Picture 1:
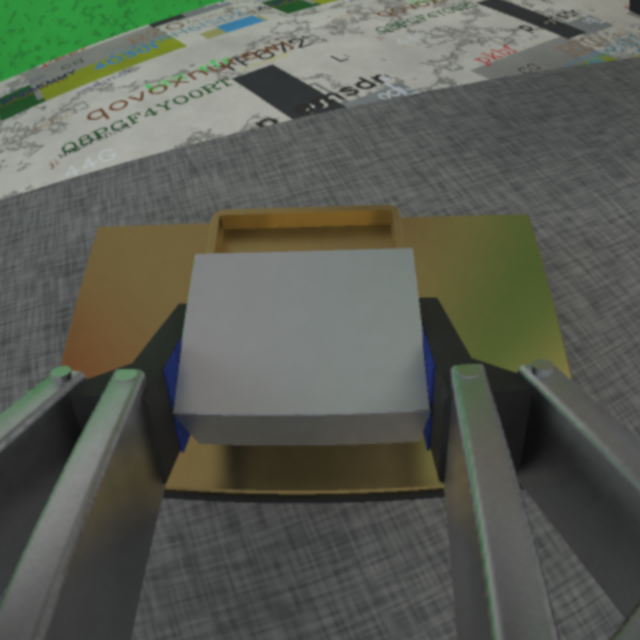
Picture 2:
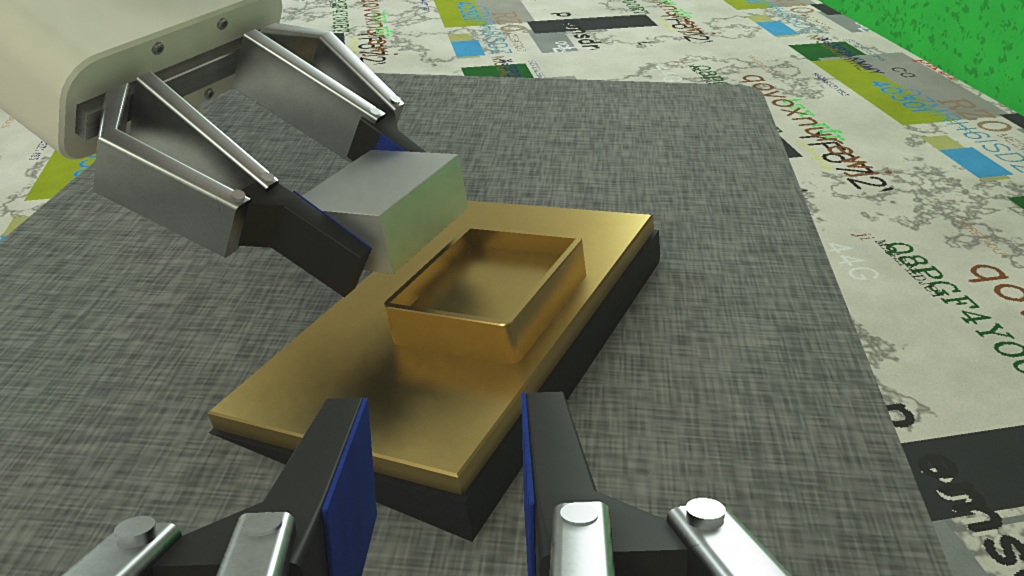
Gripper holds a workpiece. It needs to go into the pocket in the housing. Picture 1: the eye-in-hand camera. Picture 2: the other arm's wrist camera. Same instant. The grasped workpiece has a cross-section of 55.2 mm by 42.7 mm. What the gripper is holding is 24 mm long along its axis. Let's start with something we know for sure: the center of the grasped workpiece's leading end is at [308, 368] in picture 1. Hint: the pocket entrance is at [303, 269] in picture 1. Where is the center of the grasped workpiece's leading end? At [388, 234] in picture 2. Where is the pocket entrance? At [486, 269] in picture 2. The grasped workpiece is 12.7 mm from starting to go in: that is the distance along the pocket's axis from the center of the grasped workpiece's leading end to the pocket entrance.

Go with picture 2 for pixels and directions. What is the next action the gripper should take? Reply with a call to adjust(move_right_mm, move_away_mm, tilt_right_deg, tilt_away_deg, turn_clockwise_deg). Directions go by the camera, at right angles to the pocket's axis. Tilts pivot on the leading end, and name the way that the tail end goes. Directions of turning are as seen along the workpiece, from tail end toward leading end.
adjust(34.2, -22.1, 0, 0, 0)
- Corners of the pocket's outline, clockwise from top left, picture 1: [219, 215], [391, 209], [403, 333], [202, 337]
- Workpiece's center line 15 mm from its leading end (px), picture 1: [303, 343]
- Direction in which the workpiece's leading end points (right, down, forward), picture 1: [0.01, 0.62, 0.78]
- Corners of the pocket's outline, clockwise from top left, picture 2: [389, 302], [470, 228], [575, 238], [505, 320]
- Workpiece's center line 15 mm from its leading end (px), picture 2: [379, 199]
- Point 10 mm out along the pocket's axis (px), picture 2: [481, 246]
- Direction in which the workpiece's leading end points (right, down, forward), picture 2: [0.15, 0.86, 0.49]
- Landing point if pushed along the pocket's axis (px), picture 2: [394, 262]
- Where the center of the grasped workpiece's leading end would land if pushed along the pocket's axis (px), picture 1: [311, 386]
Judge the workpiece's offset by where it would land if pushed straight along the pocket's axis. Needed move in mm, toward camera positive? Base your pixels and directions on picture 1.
-40.6 mm
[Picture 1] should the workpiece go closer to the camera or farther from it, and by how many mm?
farther from the camera, 40.6 mm
